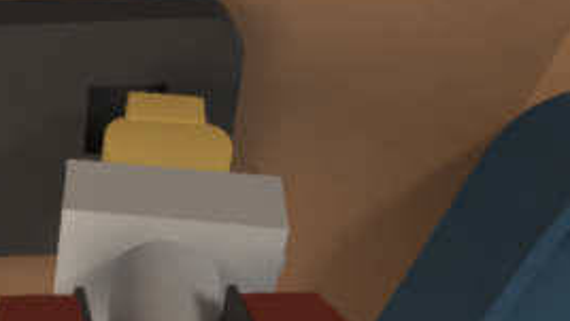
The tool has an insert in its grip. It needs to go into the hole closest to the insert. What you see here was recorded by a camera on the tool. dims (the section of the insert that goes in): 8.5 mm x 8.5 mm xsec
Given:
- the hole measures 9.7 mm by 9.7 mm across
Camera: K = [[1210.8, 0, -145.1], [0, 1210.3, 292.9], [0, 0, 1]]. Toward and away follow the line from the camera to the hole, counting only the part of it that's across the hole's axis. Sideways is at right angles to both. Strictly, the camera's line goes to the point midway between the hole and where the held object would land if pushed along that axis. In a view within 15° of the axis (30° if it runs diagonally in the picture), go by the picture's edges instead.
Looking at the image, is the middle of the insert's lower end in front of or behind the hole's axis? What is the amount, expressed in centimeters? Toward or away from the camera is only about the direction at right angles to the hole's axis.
0.17 cm in front

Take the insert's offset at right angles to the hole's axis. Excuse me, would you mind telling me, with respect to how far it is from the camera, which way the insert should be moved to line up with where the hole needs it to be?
Farther from the camera

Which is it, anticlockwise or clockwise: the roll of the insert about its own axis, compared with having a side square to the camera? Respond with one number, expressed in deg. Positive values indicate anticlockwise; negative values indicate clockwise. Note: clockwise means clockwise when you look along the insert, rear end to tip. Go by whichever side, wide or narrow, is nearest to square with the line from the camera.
-9

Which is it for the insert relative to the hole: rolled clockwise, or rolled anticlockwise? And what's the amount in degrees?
2° clockwise

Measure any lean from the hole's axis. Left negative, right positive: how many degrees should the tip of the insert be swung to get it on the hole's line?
-9°
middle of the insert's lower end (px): [160, 113]
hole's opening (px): [125, 119]
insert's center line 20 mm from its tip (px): [162, 204]
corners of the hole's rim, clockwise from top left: [88, 86], [168, 83], [160, 152], [83, 154]
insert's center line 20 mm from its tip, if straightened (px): [193, 203]
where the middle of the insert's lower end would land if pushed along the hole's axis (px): [154, 97]
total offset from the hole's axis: 0.45 cm
